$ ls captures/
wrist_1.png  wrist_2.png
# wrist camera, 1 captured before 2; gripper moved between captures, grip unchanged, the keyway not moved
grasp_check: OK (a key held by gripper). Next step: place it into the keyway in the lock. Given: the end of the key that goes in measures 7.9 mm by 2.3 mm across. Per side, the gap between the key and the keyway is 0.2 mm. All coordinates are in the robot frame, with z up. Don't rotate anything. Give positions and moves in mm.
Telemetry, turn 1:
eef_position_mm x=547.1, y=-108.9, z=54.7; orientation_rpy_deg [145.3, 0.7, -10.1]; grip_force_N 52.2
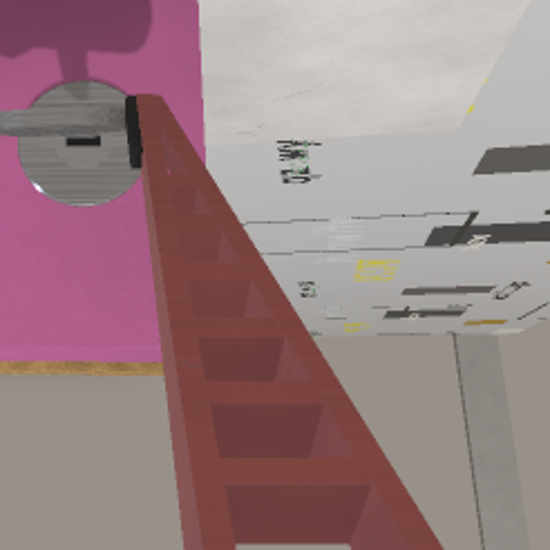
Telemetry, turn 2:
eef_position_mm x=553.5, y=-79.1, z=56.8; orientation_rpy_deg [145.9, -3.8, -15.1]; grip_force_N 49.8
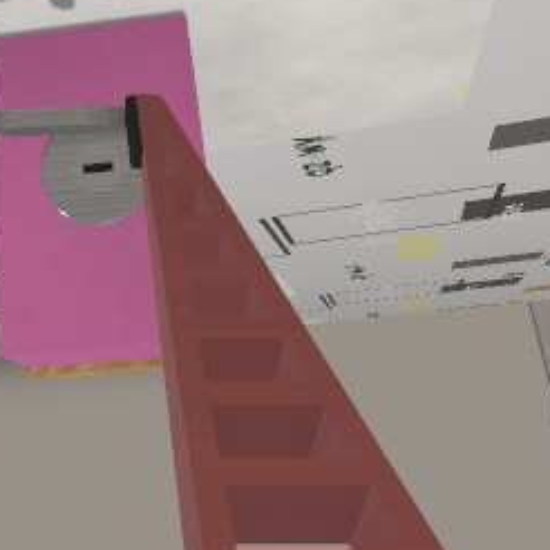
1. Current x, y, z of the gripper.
x=553.5, y=-79.1, z=56.8
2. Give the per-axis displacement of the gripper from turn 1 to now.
x=6.4, y=29.8, z=2.1
